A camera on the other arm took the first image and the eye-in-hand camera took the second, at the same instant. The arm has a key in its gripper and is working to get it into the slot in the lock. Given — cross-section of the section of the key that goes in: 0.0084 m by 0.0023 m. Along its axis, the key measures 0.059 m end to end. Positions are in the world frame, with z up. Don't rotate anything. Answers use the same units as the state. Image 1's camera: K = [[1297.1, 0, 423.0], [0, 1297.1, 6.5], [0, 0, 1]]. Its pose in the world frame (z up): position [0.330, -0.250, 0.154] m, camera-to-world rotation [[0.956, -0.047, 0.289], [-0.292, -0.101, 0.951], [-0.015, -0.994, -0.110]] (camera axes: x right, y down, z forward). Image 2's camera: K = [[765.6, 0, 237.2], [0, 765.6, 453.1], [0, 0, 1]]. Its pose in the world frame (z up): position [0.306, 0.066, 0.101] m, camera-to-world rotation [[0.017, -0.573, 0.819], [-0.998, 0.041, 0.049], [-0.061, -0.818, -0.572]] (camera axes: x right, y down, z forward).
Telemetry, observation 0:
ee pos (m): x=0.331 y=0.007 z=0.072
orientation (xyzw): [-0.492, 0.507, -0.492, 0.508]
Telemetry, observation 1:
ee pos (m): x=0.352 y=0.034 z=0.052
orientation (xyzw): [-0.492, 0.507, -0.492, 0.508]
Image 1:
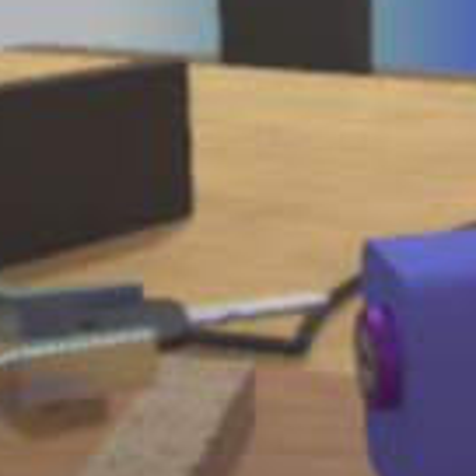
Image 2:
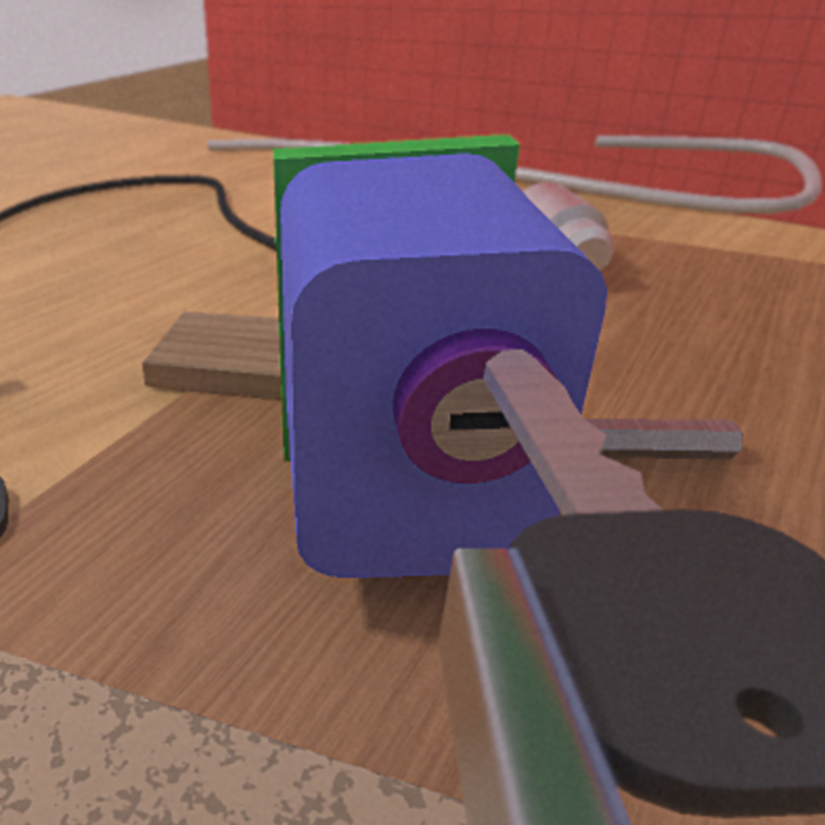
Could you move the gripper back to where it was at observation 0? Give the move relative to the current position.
x=-0.021 y=-0.027 z=0.020
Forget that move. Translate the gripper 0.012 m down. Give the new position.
x=0.352 y=0.034 z=0.040
